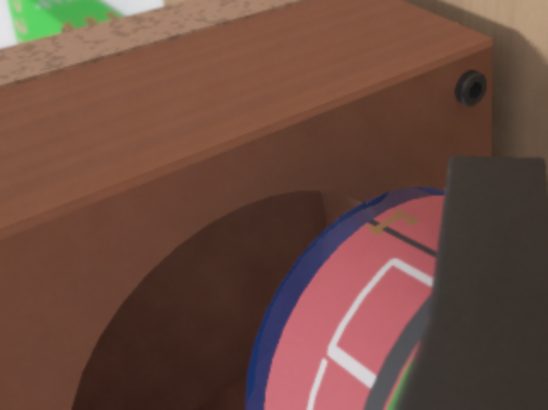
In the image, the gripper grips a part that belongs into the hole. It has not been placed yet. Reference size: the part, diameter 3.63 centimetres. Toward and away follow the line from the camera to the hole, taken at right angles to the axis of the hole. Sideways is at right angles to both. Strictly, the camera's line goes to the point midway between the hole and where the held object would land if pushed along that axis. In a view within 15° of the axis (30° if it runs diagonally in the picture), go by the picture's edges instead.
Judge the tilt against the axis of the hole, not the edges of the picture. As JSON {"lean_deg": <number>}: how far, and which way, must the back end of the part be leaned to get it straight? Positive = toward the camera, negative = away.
{"lean_deg": -9}

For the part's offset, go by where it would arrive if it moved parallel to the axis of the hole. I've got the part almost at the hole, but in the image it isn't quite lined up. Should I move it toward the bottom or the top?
bottom

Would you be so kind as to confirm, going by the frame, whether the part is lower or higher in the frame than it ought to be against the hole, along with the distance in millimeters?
Higher, 11 mm

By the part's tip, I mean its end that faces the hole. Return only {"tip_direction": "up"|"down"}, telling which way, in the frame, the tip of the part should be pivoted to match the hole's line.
{"tip_direction": "up"}

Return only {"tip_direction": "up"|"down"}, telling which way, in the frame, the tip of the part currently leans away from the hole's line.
{"tip_direction": "down"}

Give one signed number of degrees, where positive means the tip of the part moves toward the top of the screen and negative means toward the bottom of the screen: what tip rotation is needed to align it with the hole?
4
